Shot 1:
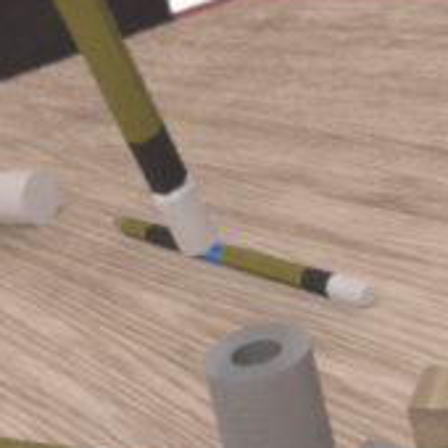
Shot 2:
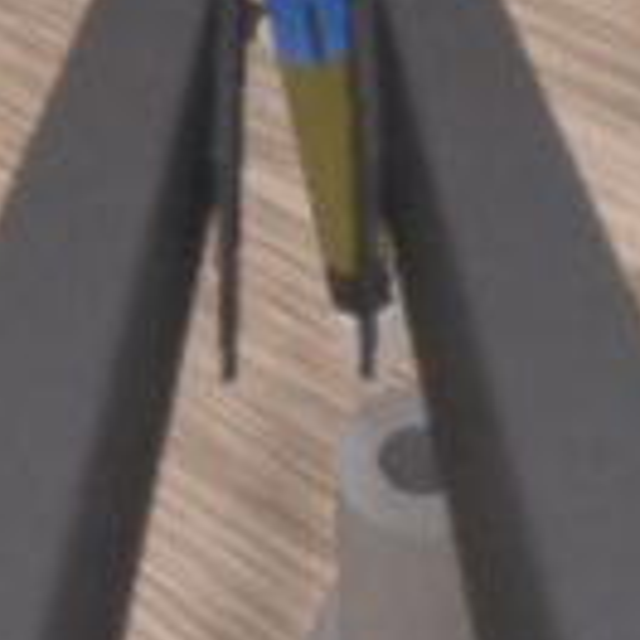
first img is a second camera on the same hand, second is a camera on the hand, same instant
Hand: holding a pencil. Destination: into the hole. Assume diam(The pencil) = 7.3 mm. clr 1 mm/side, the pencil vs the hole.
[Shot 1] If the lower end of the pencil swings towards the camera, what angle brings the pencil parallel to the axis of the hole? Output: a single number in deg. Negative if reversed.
15

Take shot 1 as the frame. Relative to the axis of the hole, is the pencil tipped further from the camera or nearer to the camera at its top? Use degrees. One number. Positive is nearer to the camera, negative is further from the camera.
15

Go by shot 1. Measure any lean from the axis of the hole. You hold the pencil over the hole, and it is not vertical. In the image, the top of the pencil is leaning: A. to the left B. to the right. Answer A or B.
A

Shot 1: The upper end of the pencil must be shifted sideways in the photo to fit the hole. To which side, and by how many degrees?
Right, 11°

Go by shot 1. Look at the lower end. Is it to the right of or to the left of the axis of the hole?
left

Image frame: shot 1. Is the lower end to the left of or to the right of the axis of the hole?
left
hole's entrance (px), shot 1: (256, 350)
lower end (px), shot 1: (201, 245)
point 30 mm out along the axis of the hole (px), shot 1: (217, 187)
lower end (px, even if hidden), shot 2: (372, 342)
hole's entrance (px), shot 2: (419, 456)
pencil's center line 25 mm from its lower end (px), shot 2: (353, 242)
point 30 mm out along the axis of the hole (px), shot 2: (422, 272)
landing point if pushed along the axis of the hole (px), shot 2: (373, 463)
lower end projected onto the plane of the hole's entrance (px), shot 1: (227, 354)
